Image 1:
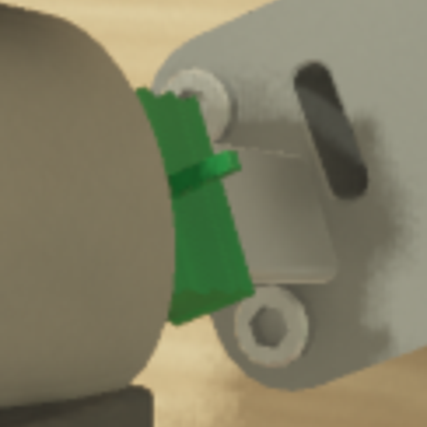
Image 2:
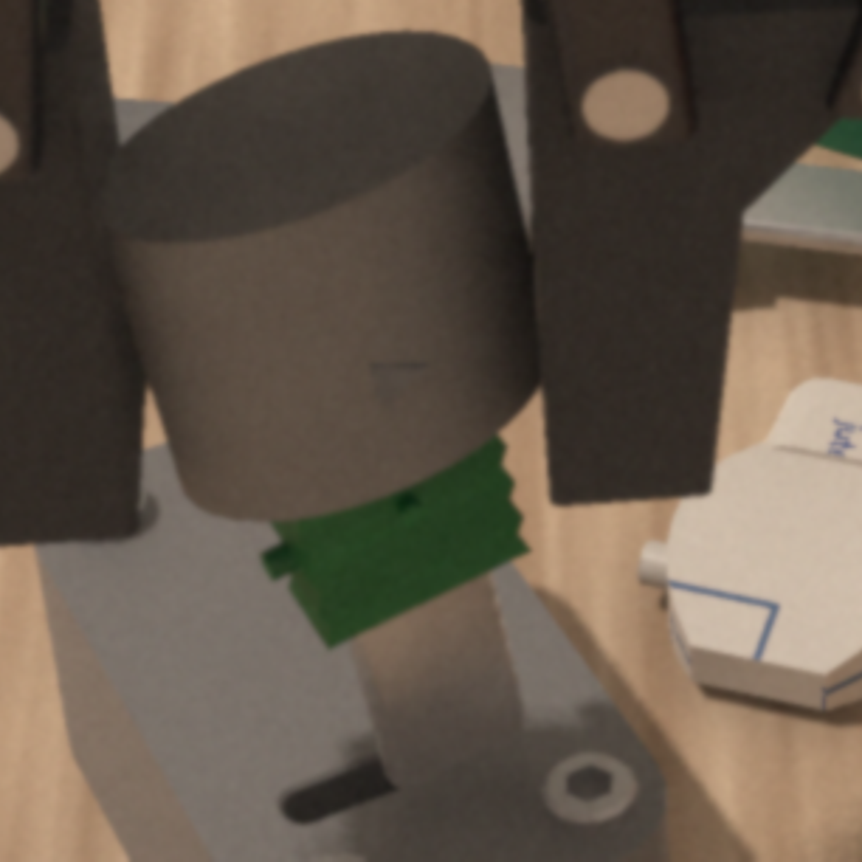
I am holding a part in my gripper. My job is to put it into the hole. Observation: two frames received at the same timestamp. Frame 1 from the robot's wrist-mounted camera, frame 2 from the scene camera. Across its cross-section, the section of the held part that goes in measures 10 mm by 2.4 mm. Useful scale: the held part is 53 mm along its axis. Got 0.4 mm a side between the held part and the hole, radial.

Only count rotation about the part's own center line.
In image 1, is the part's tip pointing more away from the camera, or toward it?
away
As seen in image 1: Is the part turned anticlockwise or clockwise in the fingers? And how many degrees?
23.5 degrees anticlockwise
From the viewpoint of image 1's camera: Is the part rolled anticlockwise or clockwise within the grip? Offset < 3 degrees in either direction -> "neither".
anticlockwise
